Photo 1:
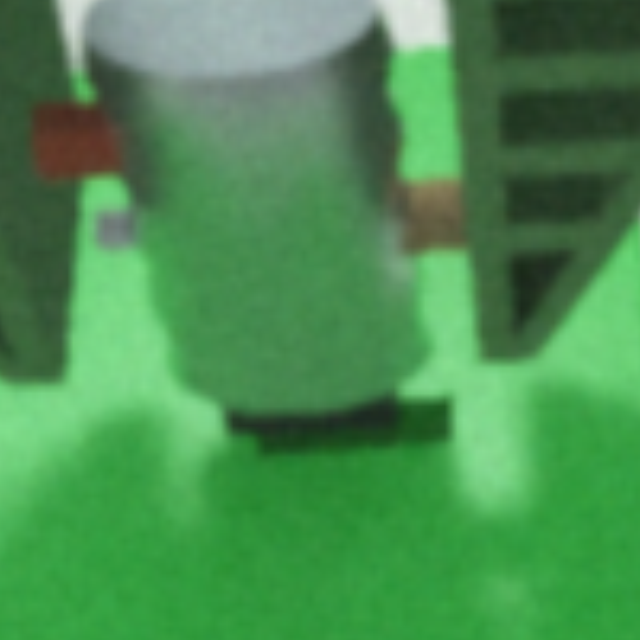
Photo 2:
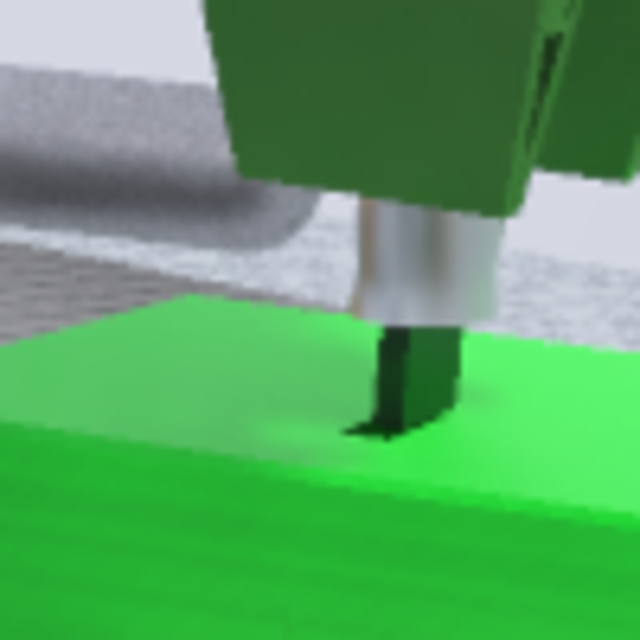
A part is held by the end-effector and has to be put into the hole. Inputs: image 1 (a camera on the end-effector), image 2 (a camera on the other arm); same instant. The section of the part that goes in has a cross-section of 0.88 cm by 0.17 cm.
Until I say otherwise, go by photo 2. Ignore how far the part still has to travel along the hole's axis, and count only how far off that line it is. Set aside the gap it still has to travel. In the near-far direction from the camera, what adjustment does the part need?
Move it nearer the camera.

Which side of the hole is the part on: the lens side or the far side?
the far side

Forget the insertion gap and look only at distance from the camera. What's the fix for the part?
Move it toward the camera.

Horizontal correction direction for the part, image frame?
left

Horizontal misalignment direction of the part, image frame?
right
